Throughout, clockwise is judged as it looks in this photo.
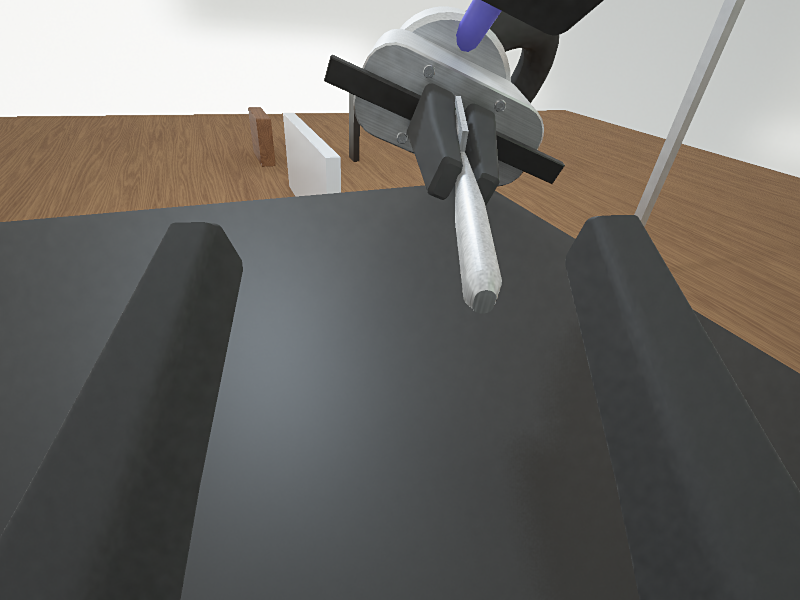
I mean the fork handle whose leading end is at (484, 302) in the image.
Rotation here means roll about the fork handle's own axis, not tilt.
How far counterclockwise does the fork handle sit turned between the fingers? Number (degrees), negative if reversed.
+19

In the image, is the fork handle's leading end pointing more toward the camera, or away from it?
Toward

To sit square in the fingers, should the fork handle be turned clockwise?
Yes
